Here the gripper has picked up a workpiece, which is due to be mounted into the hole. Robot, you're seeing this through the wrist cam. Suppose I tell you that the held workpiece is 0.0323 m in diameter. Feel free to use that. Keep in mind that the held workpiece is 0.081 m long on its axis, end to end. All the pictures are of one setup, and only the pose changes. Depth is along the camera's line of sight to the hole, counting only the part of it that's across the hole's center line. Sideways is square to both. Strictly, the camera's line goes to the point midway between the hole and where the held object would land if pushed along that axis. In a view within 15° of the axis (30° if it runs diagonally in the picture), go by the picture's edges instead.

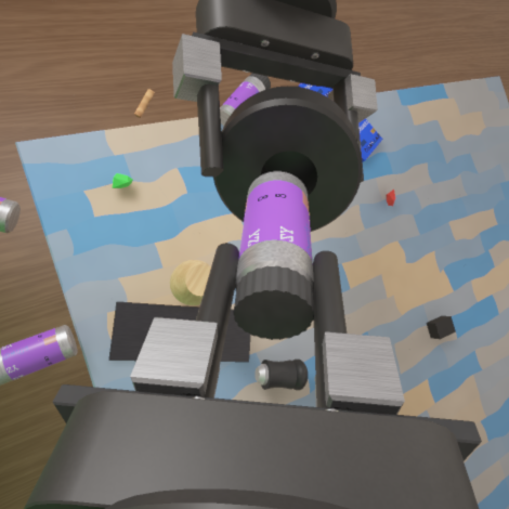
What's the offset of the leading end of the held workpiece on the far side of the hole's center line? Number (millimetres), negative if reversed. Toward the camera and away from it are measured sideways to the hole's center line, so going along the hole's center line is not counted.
0.2
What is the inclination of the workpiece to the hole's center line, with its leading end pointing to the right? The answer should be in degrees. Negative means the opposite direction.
-1.9
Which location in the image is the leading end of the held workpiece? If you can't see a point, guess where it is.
(277, 196)
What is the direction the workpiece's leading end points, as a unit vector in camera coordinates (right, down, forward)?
[0.04, -0.68, 0.73]

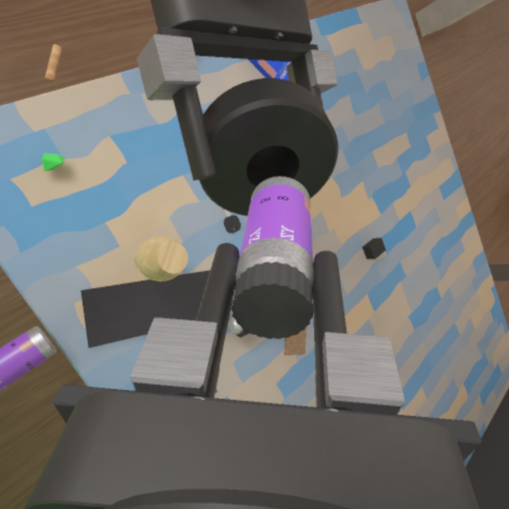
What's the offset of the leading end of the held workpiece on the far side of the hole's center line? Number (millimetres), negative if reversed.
-4.9
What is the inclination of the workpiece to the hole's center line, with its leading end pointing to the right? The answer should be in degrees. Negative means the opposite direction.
11.1
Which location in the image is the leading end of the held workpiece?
(280, 201)
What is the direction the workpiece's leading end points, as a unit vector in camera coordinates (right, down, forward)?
[0.07, -0.63, 0.78]

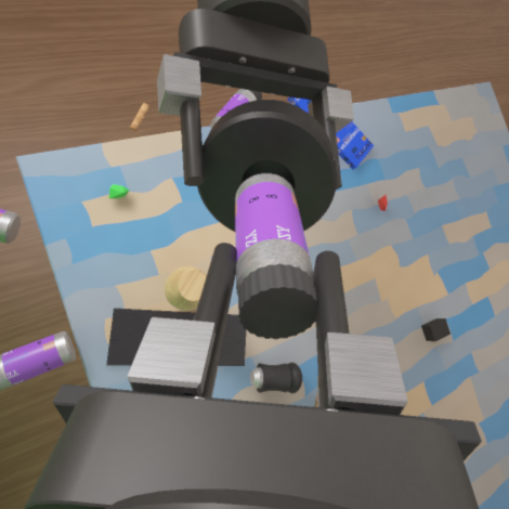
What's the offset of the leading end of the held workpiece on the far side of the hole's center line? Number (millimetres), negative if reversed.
-7.5
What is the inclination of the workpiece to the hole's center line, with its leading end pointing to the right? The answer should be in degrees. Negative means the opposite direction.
-8.3
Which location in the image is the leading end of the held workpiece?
(265, 198)
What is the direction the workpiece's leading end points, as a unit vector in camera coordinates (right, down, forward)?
[-0.07, -0.66, 0.75]

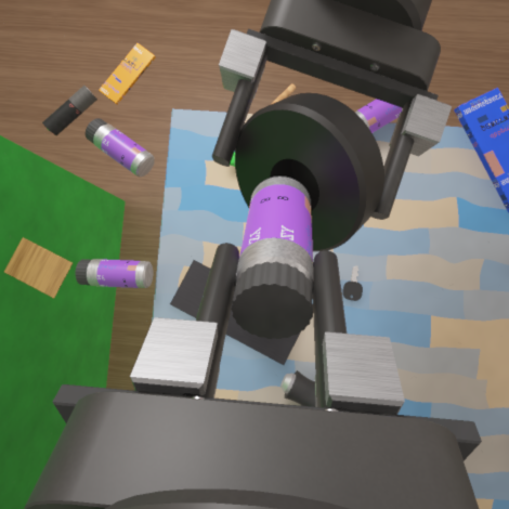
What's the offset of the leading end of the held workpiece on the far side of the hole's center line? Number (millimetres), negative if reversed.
3.1
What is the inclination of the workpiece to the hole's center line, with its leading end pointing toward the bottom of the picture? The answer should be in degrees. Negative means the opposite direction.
-22.8
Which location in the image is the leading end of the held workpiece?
(280, 201)
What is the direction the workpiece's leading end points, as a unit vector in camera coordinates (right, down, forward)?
[0.07, -0.63, 0.78]

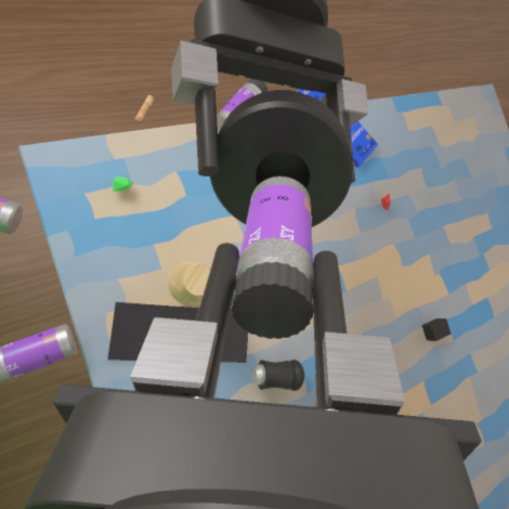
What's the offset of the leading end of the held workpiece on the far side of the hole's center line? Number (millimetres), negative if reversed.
0.0
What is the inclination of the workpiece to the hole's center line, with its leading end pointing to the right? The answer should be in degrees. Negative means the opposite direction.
0.0
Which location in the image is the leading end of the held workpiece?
(280, 201)
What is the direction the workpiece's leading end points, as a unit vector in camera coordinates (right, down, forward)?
[0.07, -0.63, 0.78]

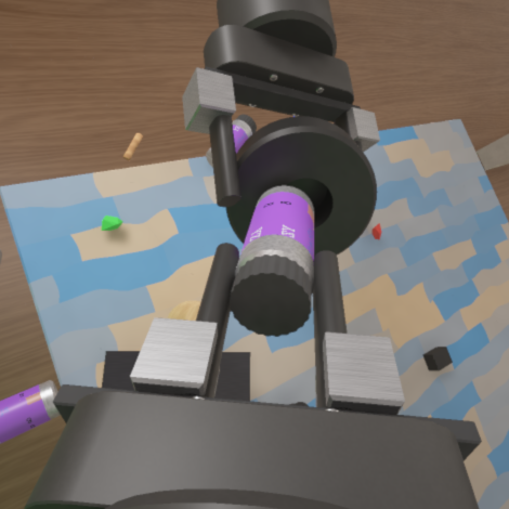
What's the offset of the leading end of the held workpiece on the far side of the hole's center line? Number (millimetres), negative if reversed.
-2.6
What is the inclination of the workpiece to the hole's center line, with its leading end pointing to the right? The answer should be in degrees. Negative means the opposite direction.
6.9
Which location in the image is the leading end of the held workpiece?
(284, 211)
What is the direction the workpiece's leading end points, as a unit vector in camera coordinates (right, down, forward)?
[0.11, -0.53, 0.84]

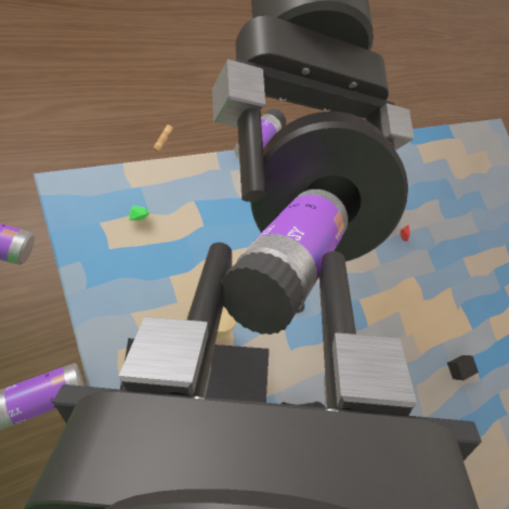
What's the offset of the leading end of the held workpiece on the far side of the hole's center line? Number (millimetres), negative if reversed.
2.0
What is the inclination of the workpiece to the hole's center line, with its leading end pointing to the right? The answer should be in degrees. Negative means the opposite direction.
19.6
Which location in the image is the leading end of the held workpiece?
(319, 216)
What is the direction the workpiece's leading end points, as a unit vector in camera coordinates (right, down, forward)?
[0.41, -0.48, 0.77]

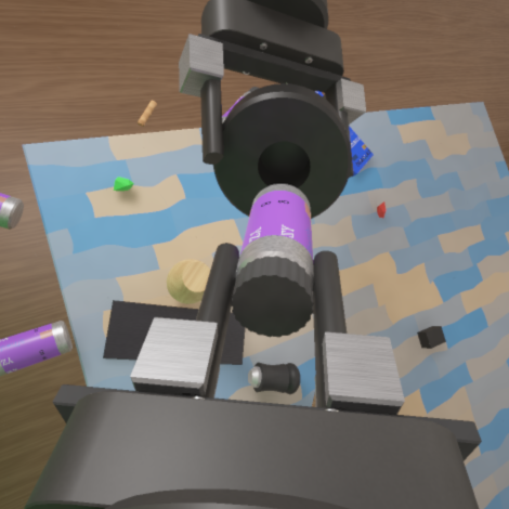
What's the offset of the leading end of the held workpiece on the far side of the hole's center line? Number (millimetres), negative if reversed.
8.5
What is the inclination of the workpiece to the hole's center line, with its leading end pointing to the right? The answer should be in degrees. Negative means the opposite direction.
0.6
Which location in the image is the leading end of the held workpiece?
(281, 209)
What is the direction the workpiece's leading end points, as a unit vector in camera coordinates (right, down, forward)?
[0.08, -0.55, 0.83]
